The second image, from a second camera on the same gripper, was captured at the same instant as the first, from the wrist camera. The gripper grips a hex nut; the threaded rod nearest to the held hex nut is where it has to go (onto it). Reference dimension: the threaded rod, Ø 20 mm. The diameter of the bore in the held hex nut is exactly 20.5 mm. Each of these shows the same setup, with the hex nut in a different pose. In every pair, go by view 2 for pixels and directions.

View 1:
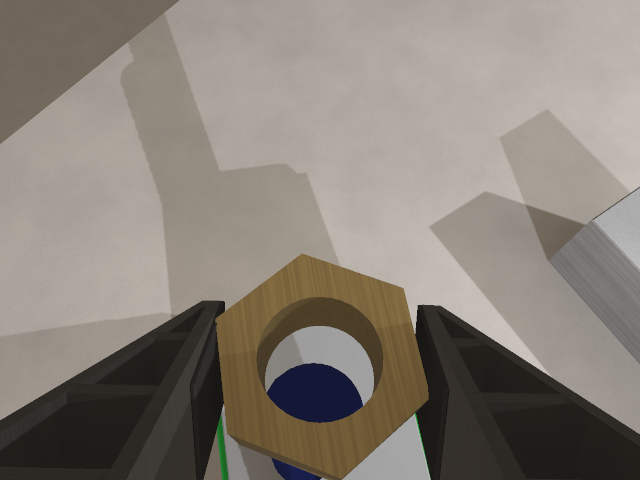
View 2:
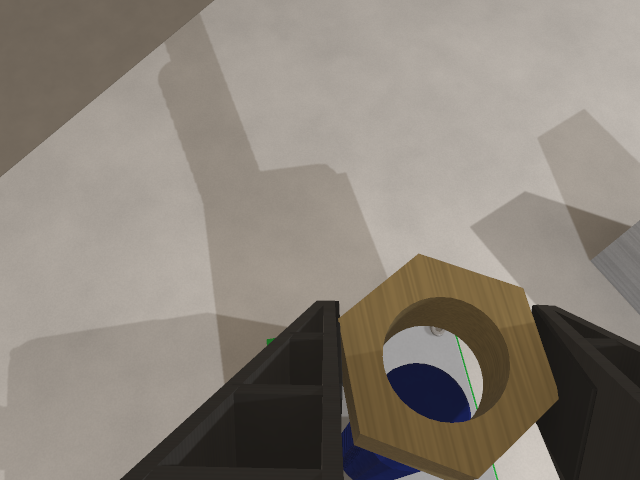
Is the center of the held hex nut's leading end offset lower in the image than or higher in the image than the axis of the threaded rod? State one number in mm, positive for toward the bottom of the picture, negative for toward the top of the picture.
-6
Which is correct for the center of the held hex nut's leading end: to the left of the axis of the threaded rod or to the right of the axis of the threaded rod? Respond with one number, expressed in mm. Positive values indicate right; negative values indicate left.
1
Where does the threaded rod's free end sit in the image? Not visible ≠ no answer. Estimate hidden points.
(421, 412)
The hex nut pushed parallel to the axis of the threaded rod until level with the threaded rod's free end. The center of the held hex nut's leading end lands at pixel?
(424, 382)

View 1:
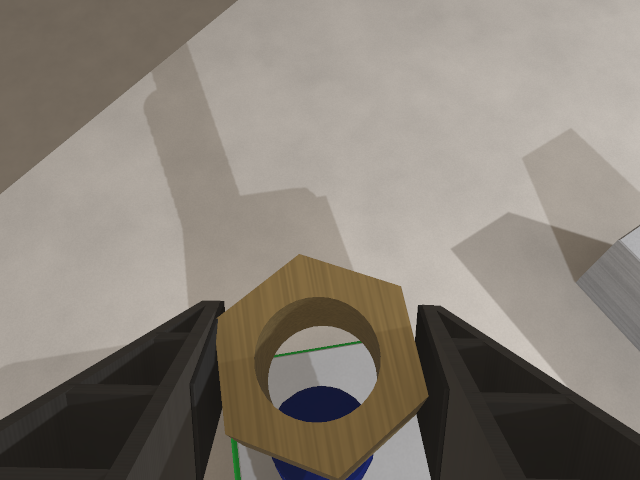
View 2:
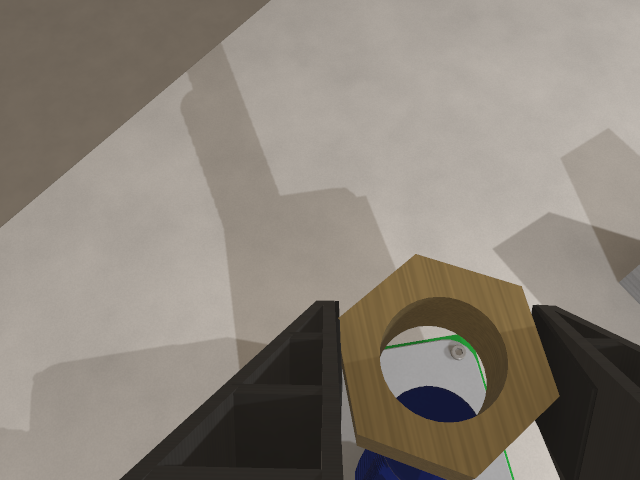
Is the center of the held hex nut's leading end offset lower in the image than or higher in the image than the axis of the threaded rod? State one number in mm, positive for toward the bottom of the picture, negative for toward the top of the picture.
-10
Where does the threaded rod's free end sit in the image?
(433, 437)
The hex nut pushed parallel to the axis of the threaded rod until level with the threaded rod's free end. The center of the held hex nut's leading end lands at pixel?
(428, 381)

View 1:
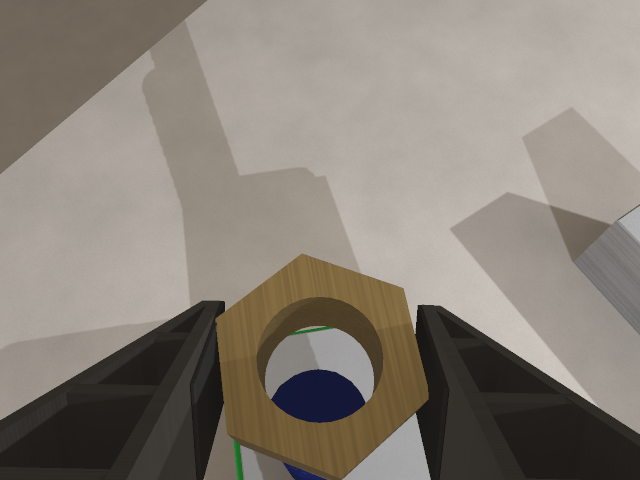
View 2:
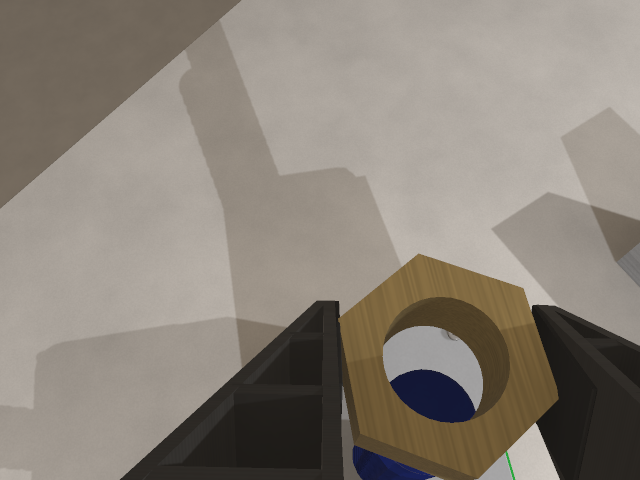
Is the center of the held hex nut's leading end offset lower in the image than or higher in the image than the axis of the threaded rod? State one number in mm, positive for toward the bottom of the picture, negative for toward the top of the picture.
-7
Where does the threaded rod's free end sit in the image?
(427, 419)
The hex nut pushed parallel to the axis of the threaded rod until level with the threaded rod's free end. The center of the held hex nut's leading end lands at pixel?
(425, 382)
